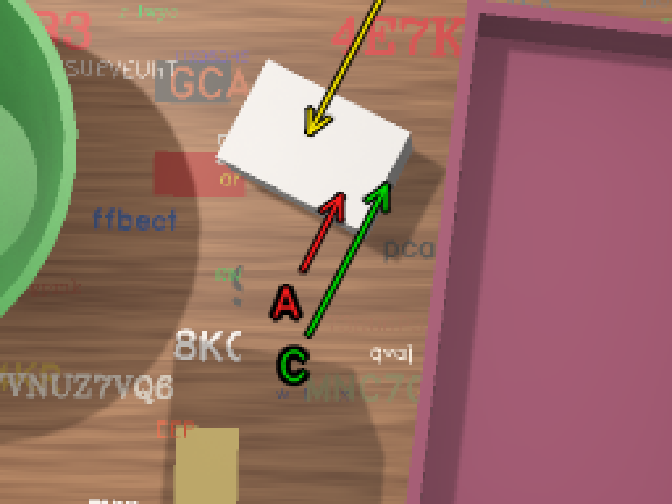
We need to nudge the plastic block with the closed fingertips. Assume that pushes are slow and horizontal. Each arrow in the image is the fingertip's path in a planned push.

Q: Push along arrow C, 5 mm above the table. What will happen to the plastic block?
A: It slides, and turns counterclockwise by about 35° (seen from above).
